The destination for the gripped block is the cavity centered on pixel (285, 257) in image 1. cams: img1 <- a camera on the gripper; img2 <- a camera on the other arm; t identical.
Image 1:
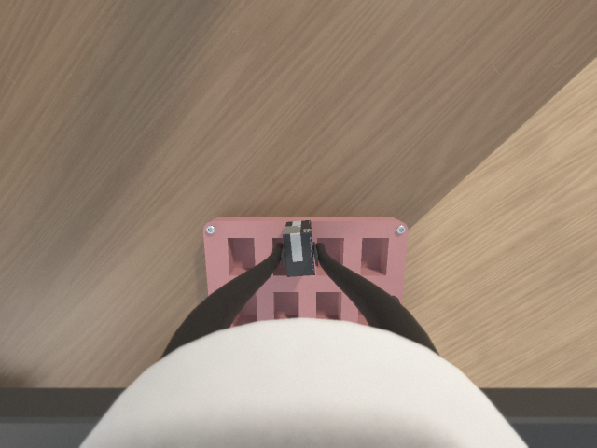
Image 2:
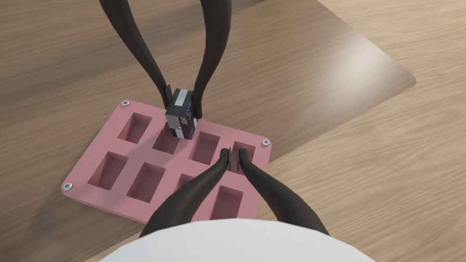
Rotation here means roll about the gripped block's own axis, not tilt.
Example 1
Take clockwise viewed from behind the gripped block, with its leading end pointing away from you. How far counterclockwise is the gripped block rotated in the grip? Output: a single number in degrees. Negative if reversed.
5
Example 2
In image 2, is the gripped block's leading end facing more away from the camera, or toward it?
Away
